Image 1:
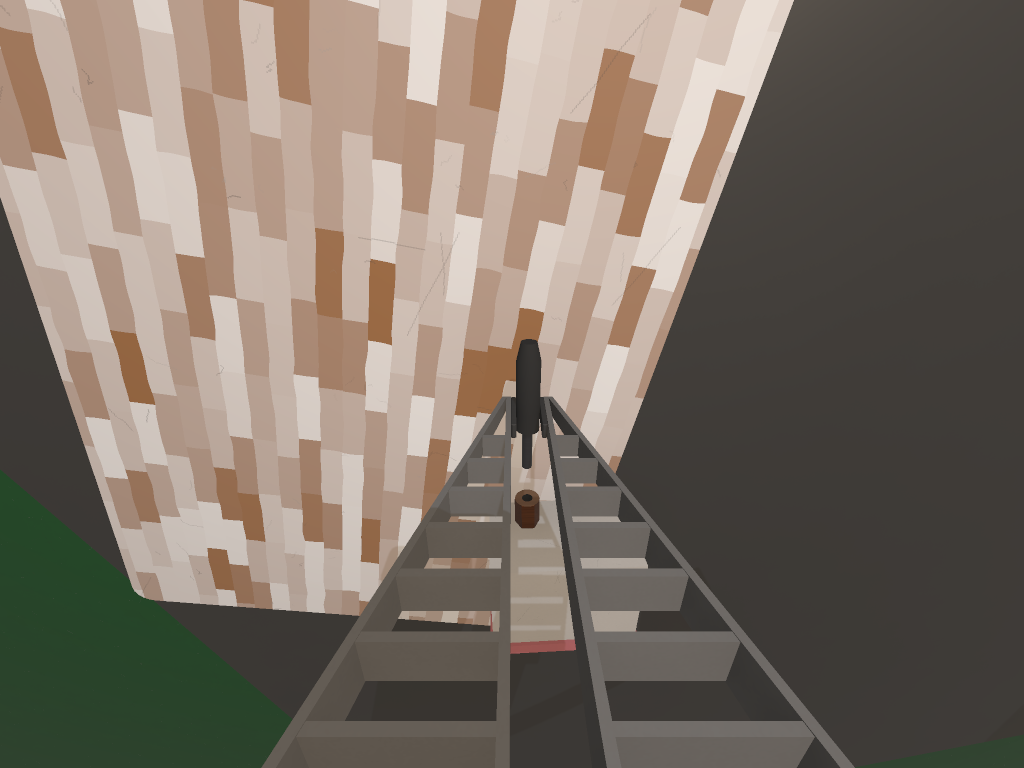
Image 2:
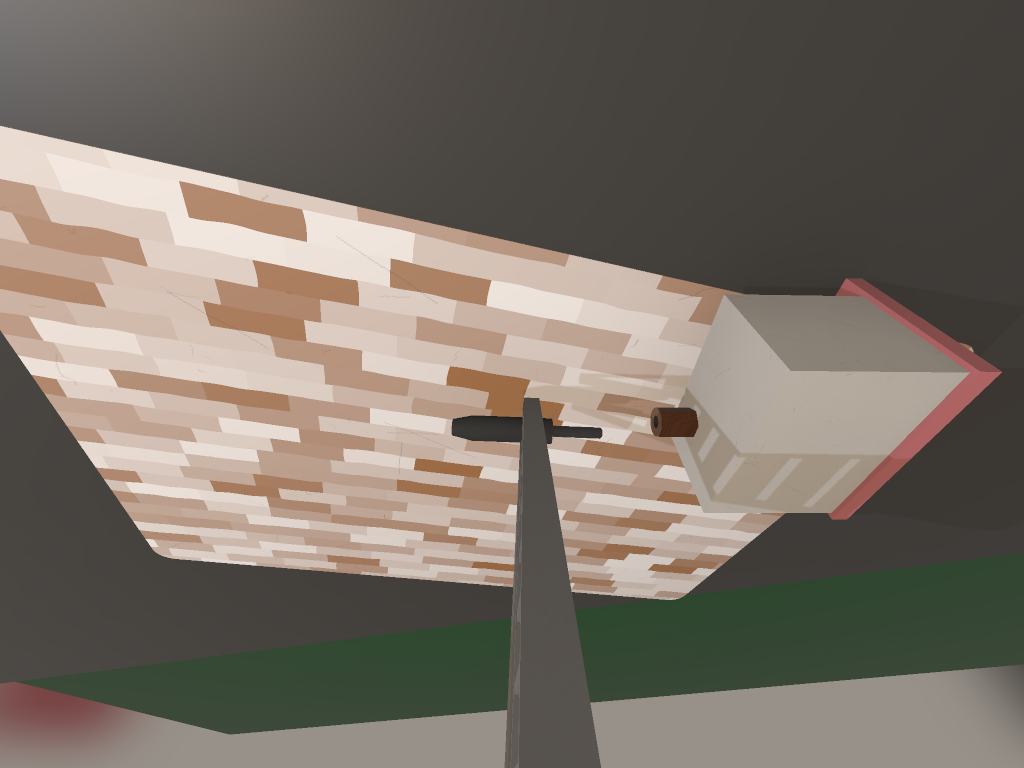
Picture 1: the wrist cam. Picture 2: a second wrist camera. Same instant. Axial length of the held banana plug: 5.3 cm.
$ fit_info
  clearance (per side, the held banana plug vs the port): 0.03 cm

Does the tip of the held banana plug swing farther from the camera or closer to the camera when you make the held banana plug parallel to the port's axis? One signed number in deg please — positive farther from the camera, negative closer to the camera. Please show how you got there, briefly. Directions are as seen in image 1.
If it were straight, the held banana plug would be seen about 52° from end-on
It's seen about 53° from end-on
Its rear end leans 53 - 52 = 1° farther from the camera, so its tip points closer to the camera
So: 1
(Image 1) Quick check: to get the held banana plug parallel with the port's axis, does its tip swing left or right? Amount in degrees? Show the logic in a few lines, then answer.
Tip at (526, 467)
50 mm back along its center line: (528, 350)
If it were straight, that would be at (526, 351)
The difference has a component of 2.5 px right
At about 2.87 px/mm, that's 2.5 / 2.87 = 0.9 mm
Its rear end leans asin(0.9 / 50) = 1° that way, so its tip points left
So: right, 1°
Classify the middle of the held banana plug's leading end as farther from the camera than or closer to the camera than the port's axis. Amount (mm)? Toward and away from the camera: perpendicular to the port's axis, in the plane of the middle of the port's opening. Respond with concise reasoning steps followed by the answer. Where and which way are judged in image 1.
Image 1: tip at (526, 467), port at (527, 497)
Image 2: tip at (601, 433), port at (655, 421)
Let g be the gap along the axis, d the offset away from image 1's camera, and s the offset to the right in image 1
s ≈ -0.2 mm
In image 1 it looks 11.9 mm out along the axis: 0.74 g + 0.68 d = 11.9
In image 2 it looks 4.1 mm across the axis (down is positive): -0.77 d - 0.64 s = 4.1
Solving: g = 20.8 mm, d = -5.2 mm
So: closer, 5.2 mm
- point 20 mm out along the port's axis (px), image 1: (527, 461)
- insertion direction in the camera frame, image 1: [0.02, 0.89, 0.45]
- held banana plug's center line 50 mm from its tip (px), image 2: (461, 427)
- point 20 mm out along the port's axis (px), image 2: (601, 421)
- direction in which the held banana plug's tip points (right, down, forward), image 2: [1.00, 0.04, 0.02]
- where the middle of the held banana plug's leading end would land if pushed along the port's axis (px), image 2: (659, 433)
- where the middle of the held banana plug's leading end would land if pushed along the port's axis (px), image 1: (526, 506)
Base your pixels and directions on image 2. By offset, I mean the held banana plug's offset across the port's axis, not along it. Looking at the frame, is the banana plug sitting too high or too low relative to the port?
Too low
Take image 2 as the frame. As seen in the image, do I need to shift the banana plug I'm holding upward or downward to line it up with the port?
upward
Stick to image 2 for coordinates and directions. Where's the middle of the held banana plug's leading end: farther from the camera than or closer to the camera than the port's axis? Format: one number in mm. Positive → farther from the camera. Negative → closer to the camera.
-3.2
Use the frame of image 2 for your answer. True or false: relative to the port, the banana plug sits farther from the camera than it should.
False
